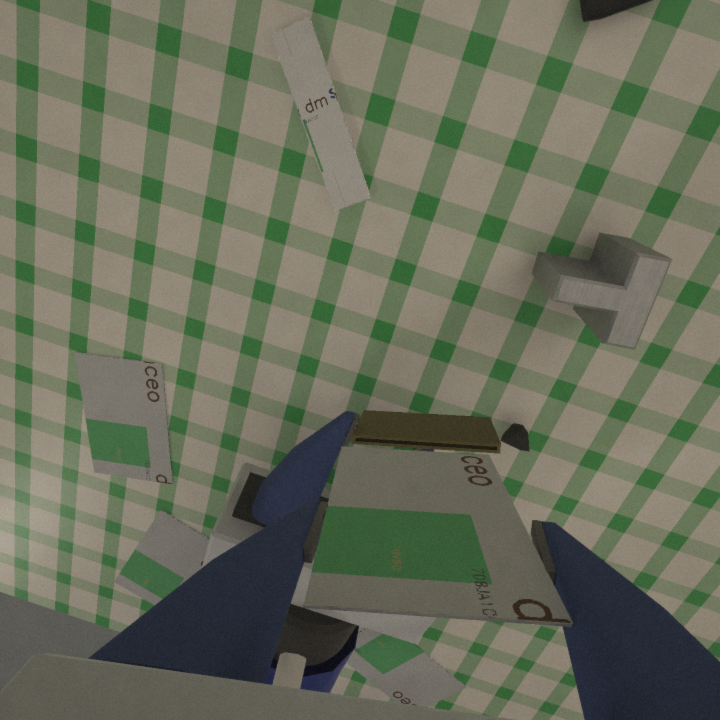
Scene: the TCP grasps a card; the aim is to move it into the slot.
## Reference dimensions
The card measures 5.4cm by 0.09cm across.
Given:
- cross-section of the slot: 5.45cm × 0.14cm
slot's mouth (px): (424, 443)
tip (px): (414, 451)
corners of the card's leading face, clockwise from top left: (345, 446), (485, 454), (484, 456), (345, 448)
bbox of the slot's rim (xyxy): [357, 437, 494, 450]
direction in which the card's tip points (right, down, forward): [0.05, -0.21, 0.98]
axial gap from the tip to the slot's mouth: 10.1 mm
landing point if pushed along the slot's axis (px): (415, 442)
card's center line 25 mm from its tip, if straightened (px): (412, 477)

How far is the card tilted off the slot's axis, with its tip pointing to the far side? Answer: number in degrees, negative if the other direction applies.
-3

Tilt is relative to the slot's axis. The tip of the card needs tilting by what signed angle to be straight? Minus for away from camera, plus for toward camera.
-3°

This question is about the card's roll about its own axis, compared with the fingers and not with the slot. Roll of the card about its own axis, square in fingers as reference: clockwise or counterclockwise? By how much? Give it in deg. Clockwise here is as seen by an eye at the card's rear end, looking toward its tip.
1° clockwise

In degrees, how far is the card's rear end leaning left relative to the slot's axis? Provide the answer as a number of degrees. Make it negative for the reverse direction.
-5

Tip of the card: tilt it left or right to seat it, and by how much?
Right by 5°
